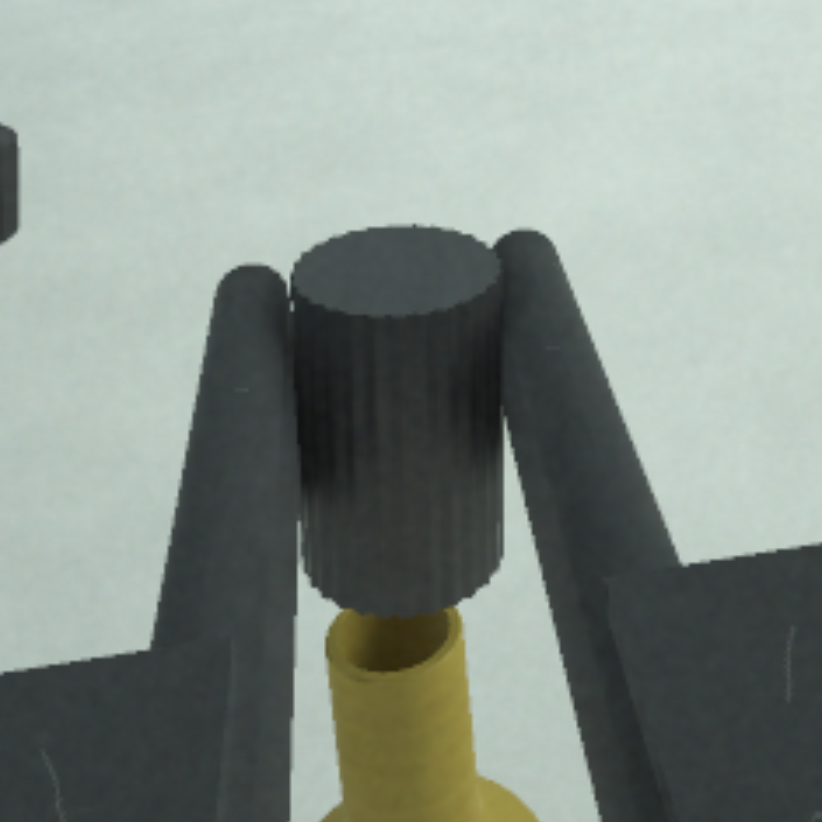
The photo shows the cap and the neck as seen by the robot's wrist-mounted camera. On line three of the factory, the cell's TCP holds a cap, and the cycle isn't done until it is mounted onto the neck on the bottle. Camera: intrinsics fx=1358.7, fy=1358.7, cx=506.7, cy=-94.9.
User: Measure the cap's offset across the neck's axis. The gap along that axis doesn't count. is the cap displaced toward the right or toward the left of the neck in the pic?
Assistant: toward the right
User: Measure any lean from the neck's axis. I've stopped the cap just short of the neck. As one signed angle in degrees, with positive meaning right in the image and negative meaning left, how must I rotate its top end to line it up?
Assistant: -3.9°
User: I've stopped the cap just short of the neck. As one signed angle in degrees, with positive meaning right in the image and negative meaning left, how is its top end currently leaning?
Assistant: 3.9°
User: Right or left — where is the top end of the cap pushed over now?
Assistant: It is pushed over to the right.
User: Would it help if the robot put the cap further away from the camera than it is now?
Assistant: Yes
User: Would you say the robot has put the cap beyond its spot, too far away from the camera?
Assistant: No
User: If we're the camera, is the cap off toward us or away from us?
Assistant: toward us
